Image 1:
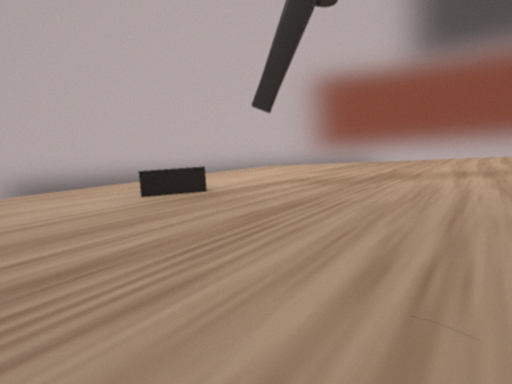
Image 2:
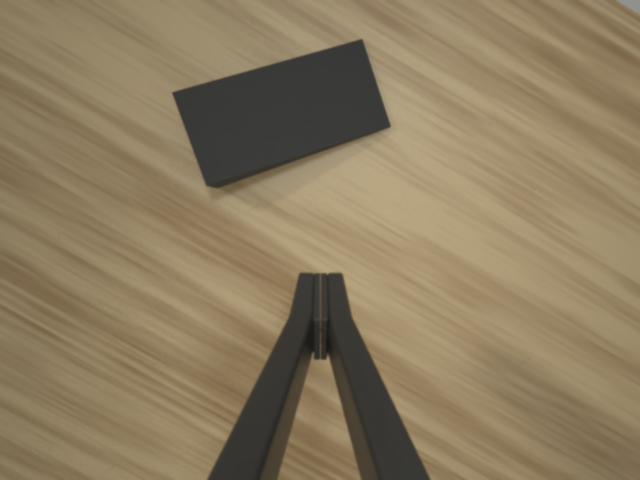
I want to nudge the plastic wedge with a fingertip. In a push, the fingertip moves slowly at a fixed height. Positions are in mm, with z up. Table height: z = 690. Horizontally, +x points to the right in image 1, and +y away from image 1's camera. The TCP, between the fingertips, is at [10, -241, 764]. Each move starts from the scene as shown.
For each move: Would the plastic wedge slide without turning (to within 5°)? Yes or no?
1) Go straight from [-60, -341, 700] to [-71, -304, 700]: Yes
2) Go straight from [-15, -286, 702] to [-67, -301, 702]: No
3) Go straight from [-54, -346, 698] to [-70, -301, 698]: Yes
